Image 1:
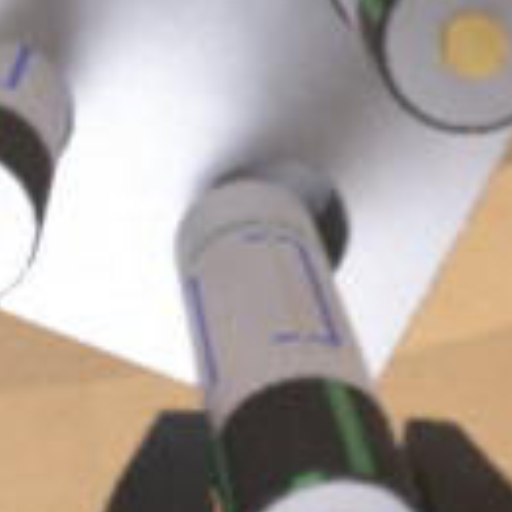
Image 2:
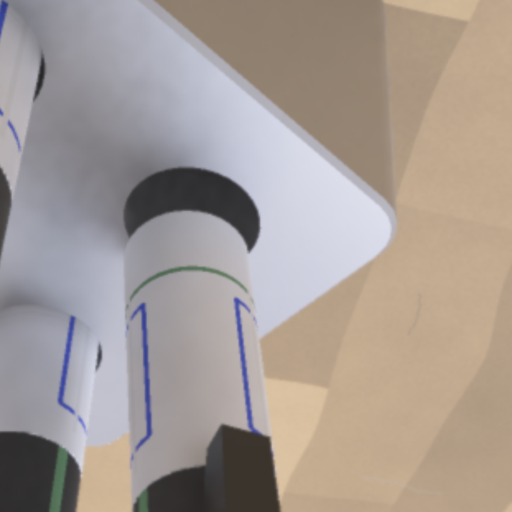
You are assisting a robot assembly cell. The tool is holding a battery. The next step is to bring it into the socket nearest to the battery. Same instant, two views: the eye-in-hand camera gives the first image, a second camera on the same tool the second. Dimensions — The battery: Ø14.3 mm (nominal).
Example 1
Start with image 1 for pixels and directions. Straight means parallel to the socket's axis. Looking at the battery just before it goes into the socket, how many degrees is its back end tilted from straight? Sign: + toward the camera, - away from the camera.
-5.9°

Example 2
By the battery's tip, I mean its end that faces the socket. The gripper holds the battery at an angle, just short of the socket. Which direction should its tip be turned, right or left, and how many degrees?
Right, 4.0 degrees

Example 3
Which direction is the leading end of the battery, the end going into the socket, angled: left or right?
left

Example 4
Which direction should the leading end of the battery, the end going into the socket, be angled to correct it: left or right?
right

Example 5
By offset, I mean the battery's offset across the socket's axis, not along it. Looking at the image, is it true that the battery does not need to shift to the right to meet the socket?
No

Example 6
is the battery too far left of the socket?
yes
